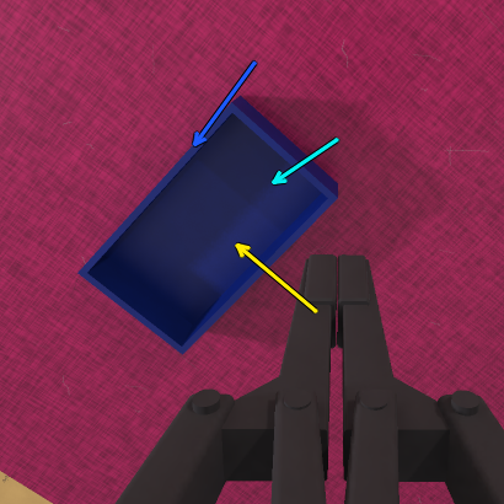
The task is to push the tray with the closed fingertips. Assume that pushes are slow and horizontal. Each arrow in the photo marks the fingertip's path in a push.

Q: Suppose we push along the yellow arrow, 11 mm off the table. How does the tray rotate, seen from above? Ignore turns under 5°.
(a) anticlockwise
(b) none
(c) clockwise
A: b
